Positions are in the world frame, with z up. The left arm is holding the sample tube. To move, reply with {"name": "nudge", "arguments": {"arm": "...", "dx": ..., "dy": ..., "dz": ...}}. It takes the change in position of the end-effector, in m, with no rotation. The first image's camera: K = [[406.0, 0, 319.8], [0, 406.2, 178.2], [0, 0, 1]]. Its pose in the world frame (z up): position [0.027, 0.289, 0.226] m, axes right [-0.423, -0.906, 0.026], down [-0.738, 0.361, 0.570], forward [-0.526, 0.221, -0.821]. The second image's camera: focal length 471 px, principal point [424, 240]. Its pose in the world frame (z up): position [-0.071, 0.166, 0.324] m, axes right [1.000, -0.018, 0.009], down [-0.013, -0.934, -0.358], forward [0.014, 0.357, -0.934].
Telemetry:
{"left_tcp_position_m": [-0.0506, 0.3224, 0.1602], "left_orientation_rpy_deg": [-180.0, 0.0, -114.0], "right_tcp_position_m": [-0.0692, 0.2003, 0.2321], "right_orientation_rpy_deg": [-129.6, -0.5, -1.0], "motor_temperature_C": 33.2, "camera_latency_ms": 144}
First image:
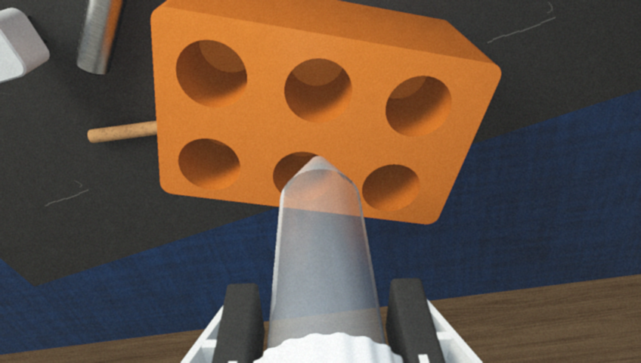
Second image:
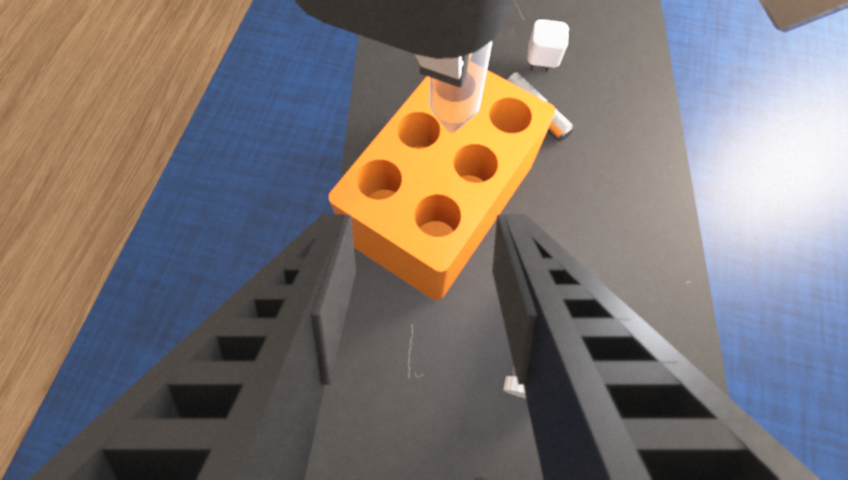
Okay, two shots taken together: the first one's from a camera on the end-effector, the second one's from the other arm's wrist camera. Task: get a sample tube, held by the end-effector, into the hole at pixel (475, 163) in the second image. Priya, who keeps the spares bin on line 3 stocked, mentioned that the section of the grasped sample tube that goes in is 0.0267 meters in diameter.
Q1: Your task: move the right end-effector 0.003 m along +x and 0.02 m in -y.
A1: {"name": "nudge", "arguments": {"arm": "right", "dx": 0.0030, "dy": -0.0200, "dz": 0.0000}}
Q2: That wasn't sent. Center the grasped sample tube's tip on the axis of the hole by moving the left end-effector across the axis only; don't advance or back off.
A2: {"name": "nudge", "arguments": {"arm": "left", "dx": 0.0163, "dy": -0.0081, "dz": 0.0000}}
